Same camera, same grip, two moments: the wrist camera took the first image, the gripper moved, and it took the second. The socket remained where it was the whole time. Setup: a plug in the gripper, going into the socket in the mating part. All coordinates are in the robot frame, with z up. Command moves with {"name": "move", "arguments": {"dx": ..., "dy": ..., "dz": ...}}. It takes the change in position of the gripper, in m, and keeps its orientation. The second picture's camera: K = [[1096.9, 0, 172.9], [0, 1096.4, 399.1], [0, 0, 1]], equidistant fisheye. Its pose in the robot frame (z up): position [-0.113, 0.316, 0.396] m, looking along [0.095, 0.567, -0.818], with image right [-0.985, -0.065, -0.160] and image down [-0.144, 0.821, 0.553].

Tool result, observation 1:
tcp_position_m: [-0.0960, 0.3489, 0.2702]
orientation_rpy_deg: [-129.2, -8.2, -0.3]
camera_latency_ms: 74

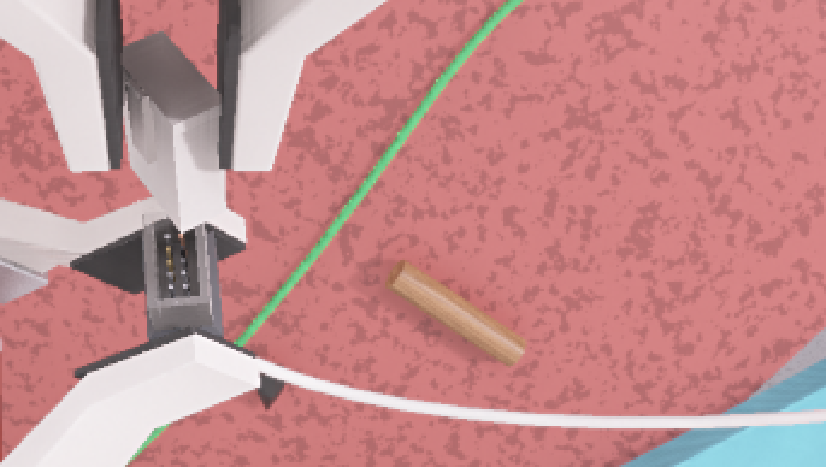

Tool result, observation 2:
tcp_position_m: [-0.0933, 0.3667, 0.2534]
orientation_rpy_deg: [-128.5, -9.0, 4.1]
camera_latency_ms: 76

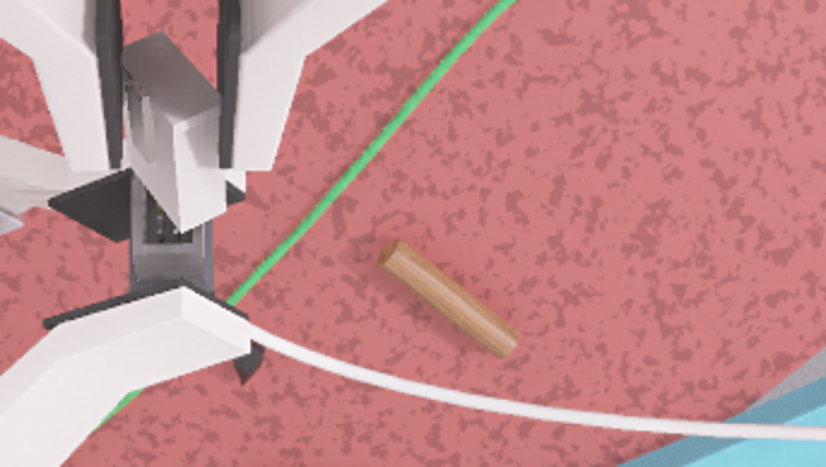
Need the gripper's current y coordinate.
0.3667 m
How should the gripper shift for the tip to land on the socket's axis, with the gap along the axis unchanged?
{"name": "move", "arguments": {"dx": 0.0022, "dy": -0.0013, "dz": -0.0016}}
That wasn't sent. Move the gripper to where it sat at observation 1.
{"name": "move", "arguments": {"dx": -0.0027, "dy": -0.0178, "dz": 0.0168}}
